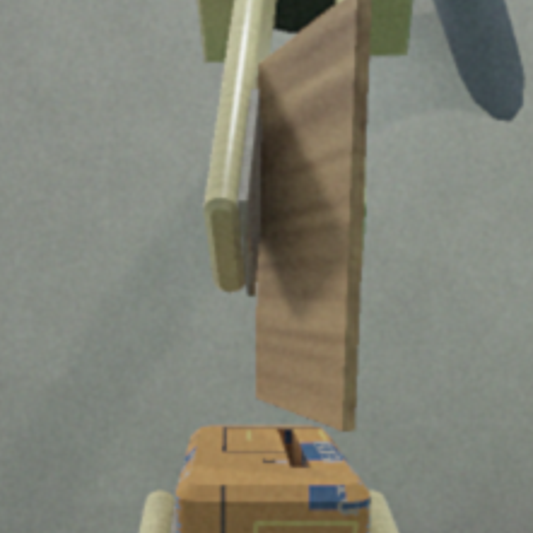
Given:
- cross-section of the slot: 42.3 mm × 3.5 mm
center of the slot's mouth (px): x=292, y=445
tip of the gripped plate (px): x=299, y=412
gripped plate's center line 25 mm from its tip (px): x=302, y=270
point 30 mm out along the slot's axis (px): x=295, y=288
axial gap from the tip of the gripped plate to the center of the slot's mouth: 8 mm
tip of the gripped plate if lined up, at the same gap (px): x=293, y=405
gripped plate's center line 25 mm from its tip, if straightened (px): x=302, y=270
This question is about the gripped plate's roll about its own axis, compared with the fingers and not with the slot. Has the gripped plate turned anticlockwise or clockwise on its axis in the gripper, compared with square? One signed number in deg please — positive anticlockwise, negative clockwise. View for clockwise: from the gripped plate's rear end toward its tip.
24.7
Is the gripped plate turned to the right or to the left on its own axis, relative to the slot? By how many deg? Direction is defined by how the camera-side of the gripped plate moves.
17.7 degrees right
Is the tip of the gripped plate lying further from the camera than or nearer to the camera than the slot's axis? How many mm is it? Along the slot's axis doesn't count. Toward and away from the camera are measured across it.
Can't tell exactly from this view: probably between 17 mm nearer and 5 mm nearer. A closer look or another angle would help.
